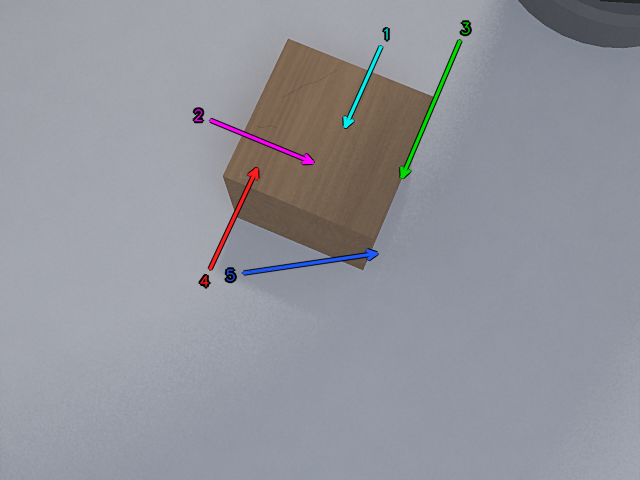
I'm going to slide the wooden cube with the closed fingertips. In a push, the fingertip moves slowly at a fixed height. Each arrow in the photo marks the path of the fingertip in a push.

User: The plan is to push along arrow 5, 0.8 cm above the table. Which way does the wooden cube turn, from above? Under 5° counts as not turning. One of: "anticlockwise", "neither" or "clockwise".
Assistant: anticlockwise
